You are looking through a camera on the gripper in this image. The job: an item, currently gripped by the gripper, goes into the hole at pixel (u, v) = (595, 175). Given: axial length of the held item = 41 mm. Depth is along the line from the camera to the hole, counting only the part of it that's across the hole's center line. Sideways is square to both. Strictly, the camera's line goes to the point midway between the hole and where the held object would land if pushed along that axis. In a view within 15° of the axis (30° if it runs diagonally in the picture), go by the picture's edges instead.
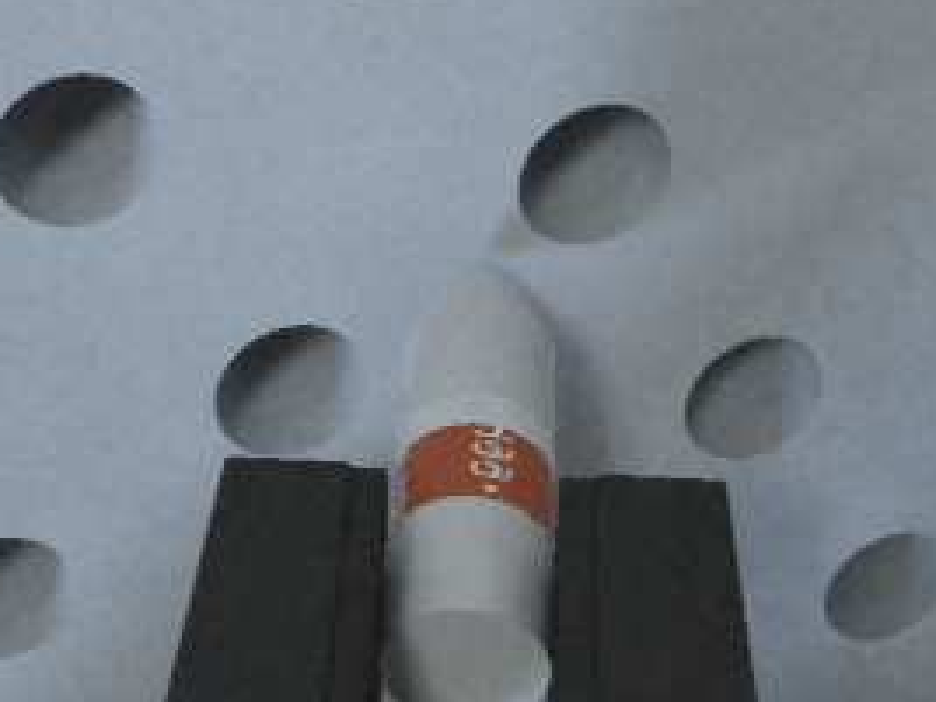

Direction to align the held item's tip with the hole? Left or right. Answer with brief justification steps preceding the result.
Tip at [484, 274], hole at [595, 175]
Gap along the axis ≈ 2.2 mm
Pushed straight in, it lands at [475, 258]
Its miss has a component of 145.7 px left
Scale that way ≈ 13.07 px/mm
Offset = 145.7 / 13.07 = 11.1 mm
Final answer: right
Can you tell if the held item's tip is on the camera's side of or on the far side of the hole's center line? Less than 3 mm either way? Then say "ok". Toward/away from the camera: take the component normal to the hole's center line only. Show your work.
Tip at [484, 274], hole at [595, 175]
Gap along the axis ≈ 2.2 mm
Pushed straight in, it lands at [475, 258]
Its miss has a component of 2.9 px away from the camera
Scale that way ≈ 10.28 px/mm
Offset = 2.9 / 10.28 = 0.3 mm
Final answer: ok
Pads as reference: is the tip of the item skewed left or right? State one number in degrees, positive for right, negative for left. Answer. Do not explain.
0
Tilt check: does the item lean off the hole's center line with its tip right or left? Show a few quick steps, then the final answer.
Tip at [484, 274]
30 mm back along its center line: [470, 547]
If it were straight, that would be at [629, 511]
The difference has a component of 152.3 px left
At about 14.92 px/mm, that's 152.3 / 14.92 = 10.2 mm
Its rear end leans asin(10.2 / 30) = 20° that way, so its tip points right
Final answer: right
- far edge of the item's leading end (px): [492, 286]
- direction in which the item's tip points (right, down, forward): [0.09, -0.63, 0.77]
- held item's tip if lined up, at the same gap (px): [605, 190]
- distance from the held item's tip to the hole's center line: 11.2 mm
